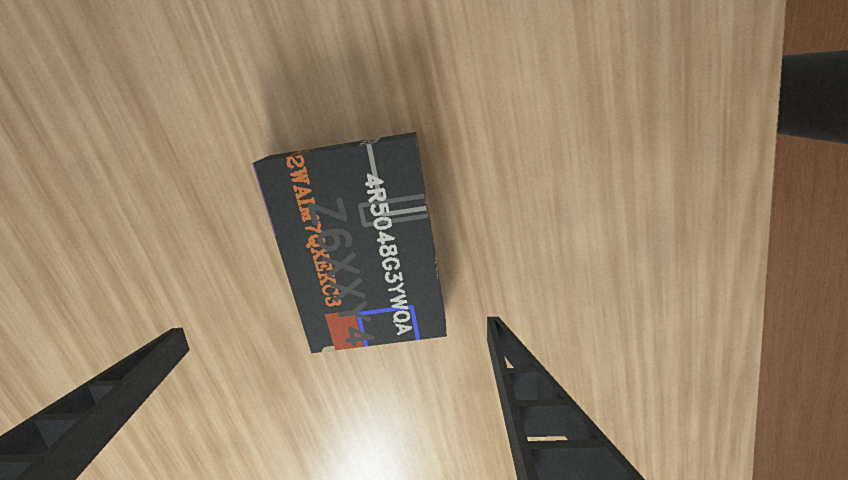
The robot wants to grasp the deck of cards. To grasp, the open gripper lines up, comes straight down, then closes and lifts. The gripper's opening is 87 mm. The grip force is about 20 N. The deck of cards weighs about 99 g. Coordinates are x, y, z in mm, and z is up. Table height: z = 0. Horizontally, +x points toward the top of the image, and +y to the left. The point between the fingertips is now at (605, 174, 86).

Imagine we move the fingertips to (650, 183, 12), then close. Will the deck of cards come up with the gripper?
No

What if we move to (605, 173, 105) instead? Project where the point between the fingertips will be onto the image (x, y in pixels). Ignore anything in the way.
(324, 379)

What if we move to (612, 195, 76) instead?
(273, 293)

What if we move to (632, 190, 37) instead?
(316, 198)

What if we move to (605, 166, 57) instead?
(377, 286)

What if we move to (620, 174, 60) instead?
(348, 249)

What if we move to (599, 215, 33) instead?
(267, 271)

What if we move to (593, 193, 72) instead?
(290, 338)
